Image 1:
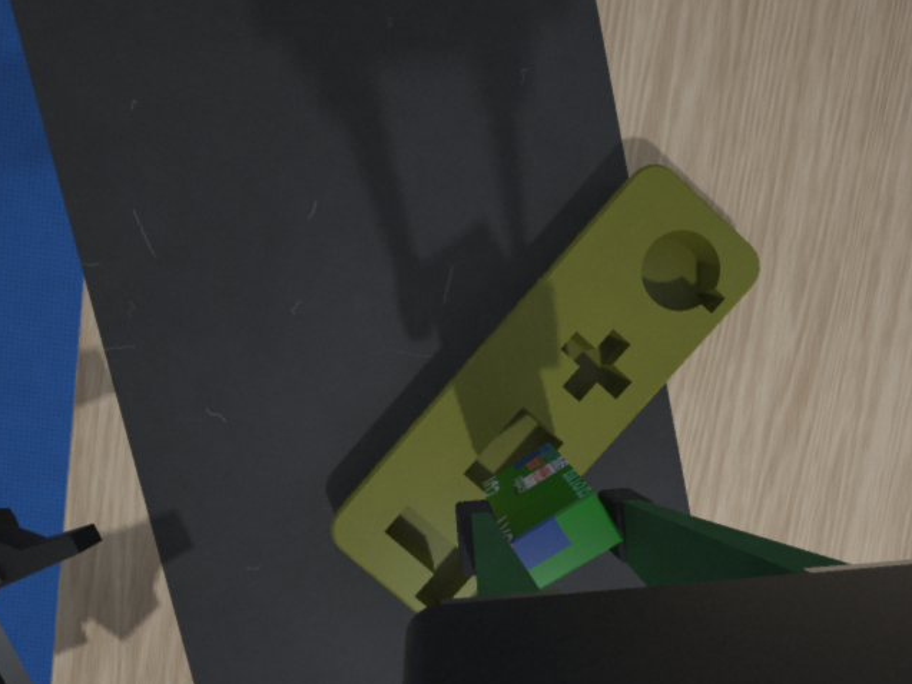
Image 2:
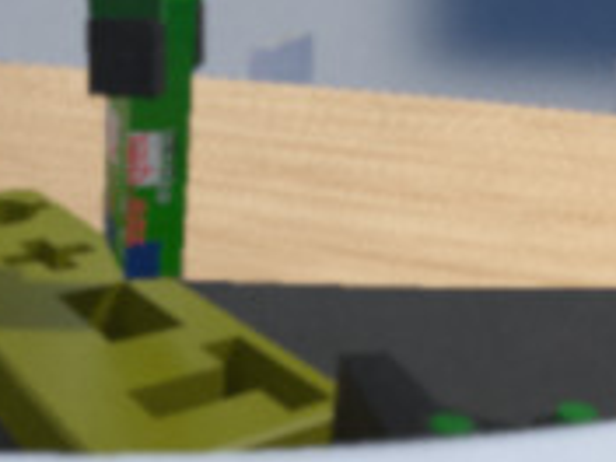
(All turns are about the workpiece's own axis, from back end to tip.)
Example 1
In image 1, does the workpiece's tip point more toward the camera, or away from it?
Away
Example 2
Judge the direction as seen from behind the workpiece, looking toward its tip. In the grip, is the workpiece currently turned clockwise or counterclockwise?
Counterclockwise
